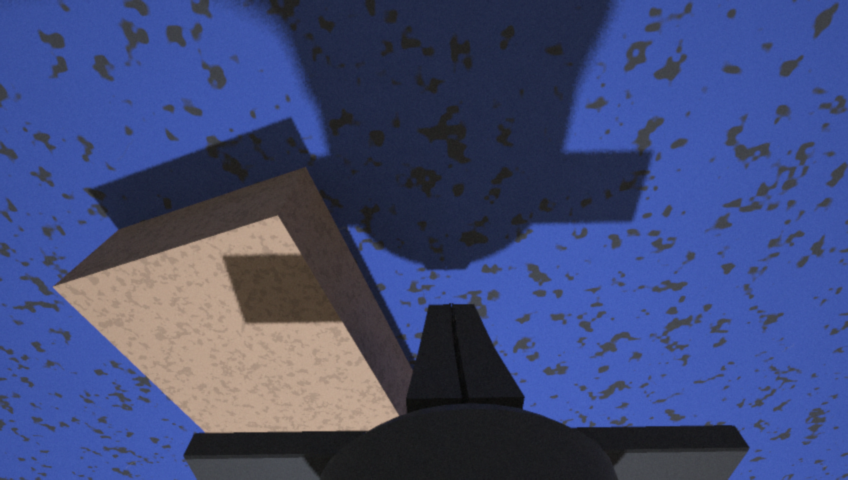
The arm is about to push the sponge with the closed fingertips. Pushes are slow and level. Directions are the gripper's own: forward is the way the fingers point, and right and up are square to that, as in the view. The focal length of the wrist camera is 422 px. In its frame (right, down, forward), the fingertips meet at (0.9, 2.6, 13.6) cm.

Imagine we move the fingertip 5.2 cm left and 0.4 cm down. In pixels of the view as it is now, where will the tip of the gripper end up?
(290, 334)

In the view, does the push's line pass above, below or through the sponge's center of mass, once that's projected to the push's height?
Above it

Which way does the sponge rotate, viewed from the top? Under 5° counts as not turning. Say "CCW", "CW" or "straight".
CCW

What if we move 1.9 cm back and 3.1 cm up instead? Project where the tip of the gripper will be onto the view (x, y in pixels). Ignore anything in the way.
(457, 283)

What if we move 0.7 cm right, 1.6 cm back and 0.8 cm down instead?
(476, 378)

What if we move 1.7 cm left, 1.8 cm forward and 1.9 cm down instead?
(403, 325)

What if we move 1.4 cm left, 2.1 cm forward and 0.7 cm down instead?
(410, 297)
